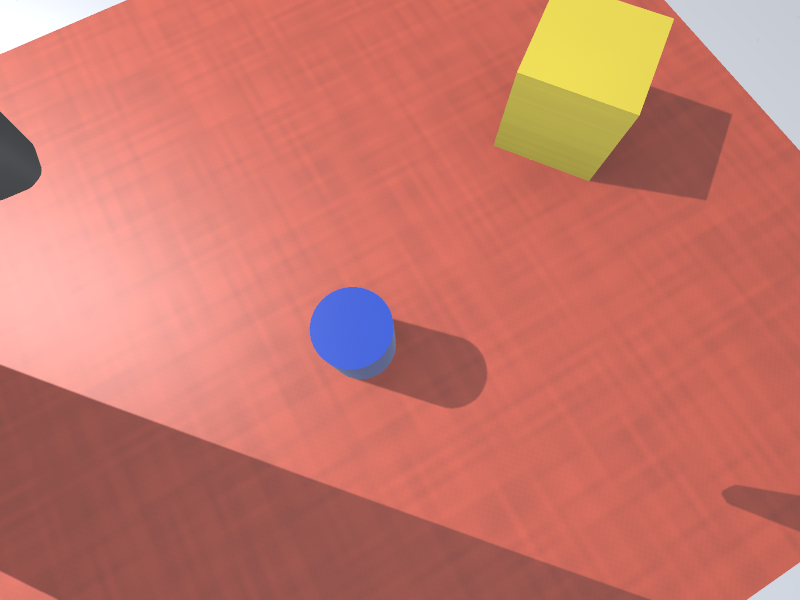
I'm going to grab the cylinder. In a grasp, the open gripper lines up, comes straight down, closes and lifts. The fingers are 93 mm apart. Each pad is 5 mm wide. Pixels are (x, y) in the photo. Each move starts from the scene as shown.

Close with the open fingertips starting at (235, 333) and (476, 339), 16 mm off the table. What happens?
It's held firmly, and lifts cleanly.

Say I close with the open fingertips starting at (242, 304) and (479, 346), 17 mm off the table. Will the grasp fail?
No

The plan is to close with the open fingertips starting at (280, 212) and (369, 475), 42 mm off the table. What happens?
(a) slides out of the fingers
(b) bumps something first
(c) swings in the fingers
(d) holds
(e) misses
e

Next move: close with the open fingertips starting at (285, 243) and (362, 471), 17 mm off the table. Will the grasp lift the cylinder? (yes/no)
no

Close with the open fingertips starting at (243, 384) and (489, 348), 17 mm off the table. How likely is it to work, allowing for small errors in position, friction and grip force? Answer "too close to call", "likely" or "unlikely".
too close to call

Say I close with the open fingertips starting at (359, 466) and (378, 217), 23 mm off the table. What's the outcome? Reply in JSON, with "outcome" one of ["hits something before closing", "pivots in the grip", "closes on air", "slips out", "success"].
{"outcome": "success"}
